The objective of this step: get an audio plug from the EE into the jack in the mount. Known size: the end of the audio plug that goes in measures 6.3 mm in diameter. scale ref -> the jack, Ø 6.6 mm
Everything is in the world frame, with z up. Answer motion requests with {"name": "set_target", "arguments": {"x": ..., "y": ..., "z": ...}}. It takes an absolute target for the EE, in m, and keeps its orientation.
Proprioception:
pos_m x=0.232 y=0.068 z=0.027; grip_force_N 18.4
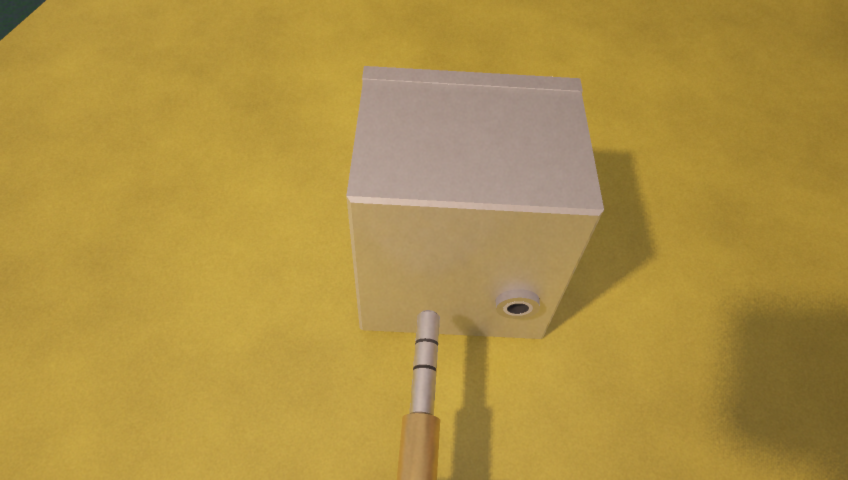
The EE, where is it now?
x=0.232 y=0.068 z=0.027

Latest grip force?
18.4 N
